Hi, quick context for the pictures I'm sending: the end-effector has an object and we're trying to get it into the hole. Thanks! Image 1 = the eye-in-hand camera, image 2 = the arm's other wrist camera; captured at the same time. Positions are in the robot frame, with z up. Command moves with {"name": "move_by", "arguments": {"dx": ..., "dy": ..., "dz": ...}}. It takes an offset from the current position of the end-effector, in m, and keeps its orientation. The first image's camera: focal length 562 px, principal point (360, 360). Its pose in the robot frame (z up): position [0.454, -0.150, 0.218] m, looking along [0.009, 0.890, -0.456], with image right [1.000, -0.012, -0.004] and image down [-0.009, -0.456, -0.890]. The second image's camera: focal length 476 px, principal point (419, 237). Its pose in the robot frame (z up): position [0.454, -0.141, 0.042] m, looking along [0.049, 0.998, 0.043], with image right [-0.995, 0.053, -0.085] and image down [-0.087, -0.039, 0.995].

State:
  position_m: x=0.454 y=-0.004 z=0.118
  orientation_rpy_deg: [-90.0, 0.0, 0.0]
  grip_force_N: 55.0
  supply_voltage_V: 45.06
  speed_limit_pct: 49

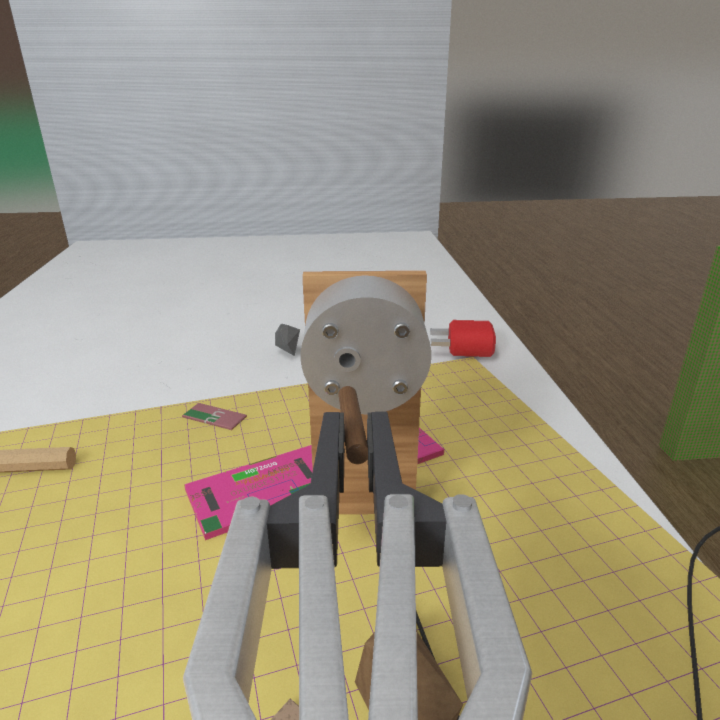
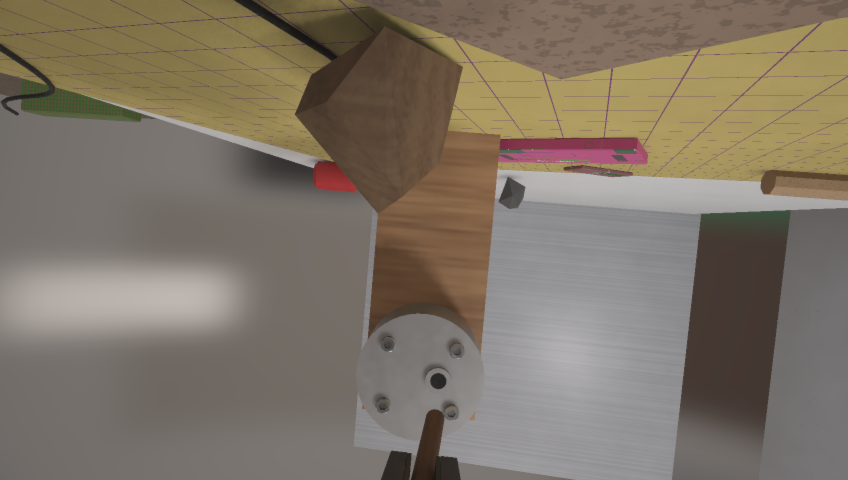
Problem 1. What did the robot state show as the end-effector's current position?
x=0.454 y=-0.004 z=0.118
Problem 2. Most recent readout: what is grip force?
55.0 N
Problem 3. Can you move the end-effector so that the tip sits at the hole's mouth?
{"name": "move_by", "arguments": {"dx": 0.000, "dy": 0.032, "dz": -0.002}}
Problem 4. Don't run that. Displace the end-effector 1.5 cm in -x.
{"name": "move_by", "arguments": {"dx": -0.015, "dy": 0.000, "dz": 0.000}}
